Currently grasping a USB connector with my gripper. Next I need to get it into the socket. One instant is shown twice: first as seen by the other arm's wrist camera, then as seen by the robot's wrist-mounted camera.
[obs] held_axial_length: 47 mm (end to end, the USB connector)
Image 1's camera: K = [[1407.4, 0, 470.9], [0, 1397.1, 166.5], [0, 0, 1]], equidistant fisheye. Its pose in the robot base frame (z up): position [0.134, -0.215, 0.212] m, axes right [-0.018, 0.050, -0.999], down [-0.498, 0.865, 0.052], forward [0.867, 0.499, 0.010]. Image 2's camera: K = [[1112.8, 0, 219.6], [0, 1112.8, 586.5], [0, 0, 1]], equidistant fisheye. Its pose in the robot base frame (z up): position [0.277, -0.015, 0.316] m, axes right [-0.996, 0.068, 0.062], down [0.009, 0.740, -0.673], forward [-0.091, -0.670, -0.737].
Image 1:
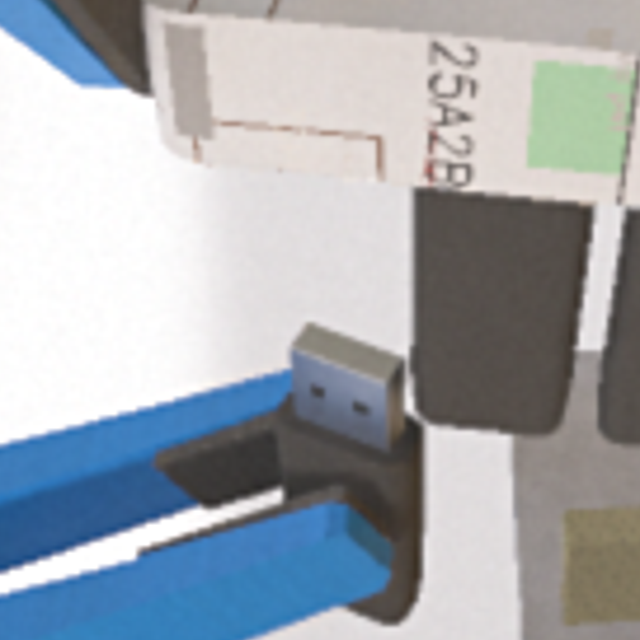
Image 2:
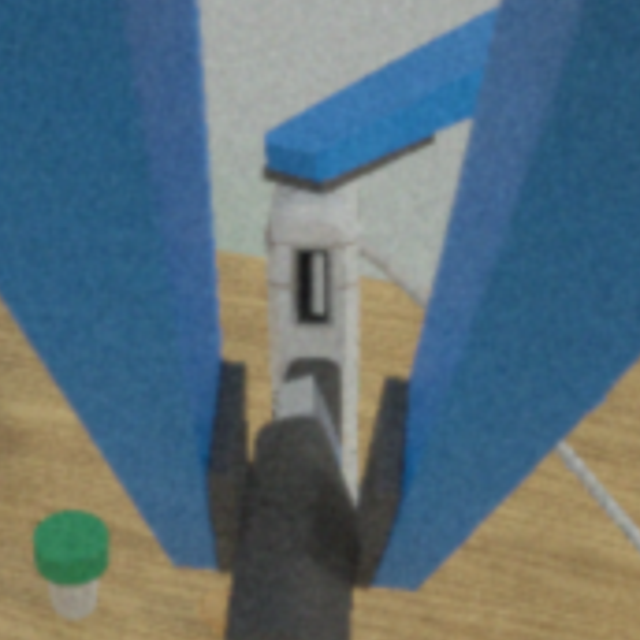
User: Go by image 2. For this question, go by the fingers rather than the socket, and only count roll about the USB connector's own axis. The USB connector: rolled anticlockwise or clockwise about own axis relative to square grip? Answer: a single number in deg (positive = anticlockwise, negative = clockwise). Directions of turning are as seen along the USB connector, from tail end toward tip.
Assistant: 23.5

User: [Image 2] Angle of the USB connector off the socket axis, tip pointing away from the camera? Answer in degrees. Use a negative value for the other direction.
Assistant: 0.0

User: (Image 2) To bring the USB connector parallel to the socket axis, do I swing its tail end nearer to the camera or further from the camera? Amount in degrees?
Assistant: 0.0°

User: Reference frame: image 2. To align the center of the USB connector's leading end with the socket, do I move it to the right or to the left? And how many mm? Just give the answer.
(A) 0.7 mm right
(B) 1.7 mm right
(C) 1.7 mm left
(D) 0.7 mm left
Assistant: C

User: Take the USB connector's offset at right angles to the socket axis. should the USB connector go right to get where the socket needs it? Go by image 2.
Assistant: no

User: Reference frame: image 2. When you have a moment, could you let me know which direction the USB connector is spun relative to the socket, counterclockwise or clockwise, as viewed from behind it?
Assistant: Counterclockwise

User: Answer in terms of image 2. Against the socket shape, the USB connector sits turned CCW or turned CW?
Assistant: CCW

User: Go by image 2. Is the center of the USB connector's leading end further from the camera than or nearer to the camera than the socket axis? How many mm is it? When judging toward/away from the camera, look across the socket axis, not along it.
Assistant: further, 4.5 mm

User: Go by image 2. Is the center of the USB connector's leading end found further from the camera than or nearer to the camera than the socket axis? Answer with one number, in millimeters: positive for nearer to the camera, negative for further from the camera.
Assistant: -4.5
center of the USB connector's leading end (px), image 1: (347, 351)
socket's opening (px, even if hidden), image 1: (293, 140)
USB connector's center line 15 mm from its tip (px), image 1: (350, 437)
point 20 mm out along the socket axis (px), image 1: (302, 287)
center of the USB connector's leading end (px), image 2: (312, 417)
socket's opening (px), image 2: (312, 287)
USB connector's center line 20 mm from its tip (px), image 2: (302, 514)
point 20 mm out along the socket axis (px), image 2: (305, 355)
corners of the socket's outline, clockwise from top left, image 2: (295, 248), (329, 249), (329, 324), (297, 323)
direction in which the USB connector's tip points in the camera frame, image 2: [0.12, -0.67, 0.73]
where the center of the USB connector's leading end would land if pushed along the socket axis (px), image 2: (321, 315)
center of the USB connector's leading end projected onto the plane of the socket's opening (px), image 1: (340, 153)
